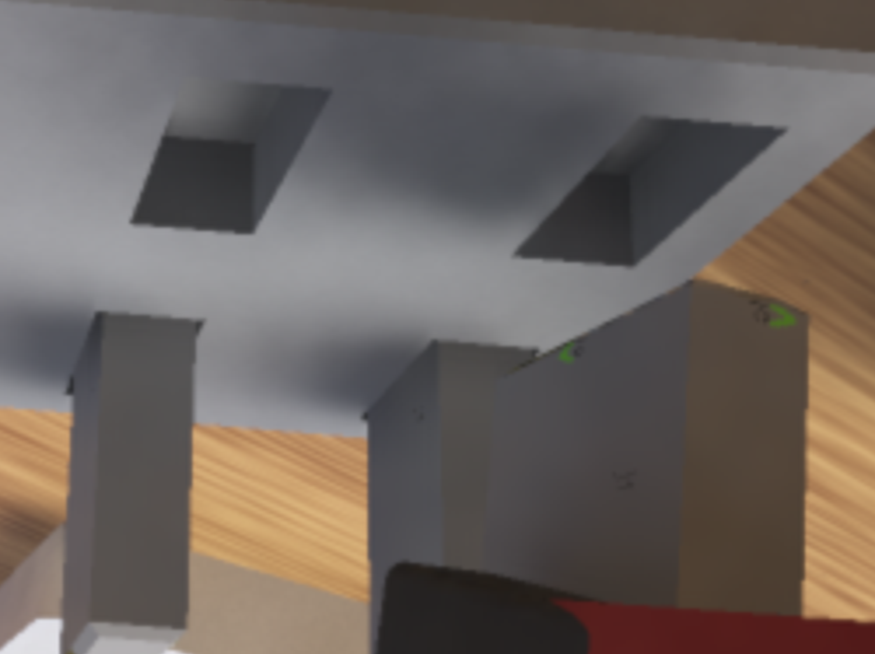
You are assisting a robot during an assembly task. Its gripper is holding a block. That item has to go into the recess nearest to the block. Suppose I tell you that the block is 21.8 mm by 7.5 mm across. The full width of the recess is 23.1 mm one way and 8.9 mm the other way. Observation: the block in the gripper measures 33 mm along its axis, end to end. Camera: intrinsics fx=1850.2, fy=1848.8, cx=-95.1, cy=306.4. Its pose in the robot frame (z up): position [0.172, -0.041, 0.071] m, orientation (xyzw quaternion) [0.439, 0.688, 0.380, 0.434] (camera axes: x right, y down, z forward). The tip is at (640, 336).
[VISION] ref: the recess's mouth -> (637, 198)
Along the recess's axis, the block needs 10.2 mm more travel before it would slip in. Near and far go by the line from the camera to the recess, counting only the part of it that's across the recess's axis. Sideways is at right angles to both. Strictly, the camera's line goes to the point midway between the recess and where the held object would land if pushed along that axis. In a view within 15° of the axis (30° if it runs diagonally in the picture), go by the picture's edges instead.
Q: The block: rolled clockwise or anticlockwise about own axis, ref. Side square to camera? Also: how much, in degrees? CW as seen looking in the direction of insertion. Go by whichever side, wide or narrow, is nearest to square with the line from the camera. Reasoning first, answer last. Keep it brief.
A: Across its tip, its midline runs from (599, 325) to (681, 346)
Square to the camera, that would run from (592, 333) to (689, 338)
So it's rolled about 32° clockwise
Answer: 32° clockwise

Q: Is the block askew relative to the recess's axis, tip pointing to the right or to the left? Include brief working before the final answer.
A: Tip at (640, 336)
10 mm back along its center line: (632, 489)
If it were straight, that would be at (649, 491)
The difference has a component of 17.0 px to the left
At about 17.65 px/mm, that's 17.0 / 17.65 = 1.0 mm
Its rear end leans asin(1.0 / 10) = 6° that way, so its tip points to the right
Answer: Right

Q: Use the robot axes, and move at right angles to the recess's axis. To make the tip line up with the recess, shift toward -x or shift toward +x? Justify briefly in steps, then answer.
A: Move to the right ≈ 0.3 mm, along [-0.58, 0.80, -0.17]
Move further from the camera ≈ 1.8 mm, along [0.81, 0.58, -0.07]
x: 0.3 × -0.58 + 1.8 × 0.81 = 1.3 mm
Answer: +x

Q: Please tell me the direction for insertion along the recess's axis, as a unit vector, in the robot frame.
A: [0.04, -0.18, -0.98]

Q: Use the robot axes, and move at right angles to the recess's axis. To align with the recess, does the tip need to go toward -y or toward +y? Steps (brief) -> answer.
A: Move to the right ≈ 0.3 mm, along [-0.58, 0.80, -0.17]
Move further from the camera ≈ 1.8 mm, along [0.81, 0.58, -0.07]
y: 0.3 × 0.8 + 1.8 × 0.58 = 1.3 mm
Answer: +y

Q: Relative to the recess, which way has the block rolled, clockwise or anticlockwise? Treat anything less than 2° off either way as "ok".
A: Clockwise

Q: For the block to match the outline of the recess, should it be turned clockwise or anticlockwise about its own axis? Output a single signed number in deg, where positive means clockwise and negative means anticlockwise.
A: -11

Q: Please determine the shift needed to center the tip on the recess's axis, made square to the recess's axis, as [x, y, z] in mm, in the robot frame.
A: [1.3, 1.3, -0.2]

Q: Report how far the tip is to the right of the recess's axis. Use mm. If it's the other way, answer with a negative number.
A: -0.3

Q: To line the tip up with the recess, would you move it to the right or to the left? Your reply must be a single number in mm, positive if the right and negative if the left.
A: +0.3

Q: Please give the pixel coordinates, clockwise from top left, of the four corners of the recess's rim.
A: (641, 115), (789, 128), (634, 267), (509, 256)

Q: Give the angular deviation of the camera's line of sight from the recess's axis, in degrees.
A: 67

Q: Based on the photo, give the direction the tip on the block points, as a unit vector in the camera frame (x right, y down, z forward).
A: [0.18, -0.93, 0.33]

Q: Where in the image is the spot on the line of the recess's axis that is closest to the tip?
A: (645, 345)

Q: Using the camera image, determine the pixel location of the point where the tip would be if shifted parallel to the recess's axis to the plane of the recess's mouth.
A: (631, 187)
